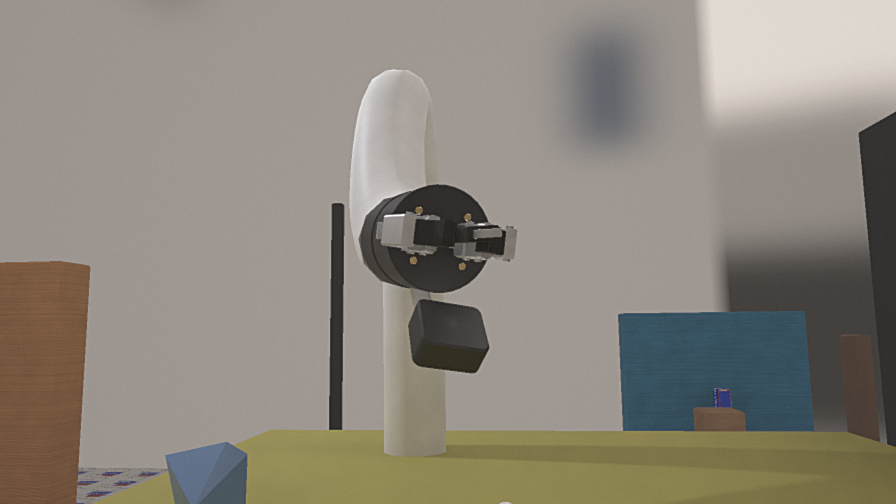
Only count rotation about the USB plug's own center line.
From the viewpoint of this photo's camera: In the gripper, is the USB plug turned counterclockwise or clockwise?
Counterclockwise
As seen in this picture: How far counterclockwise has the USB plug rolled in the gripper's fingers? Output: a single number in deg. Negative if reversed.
+11
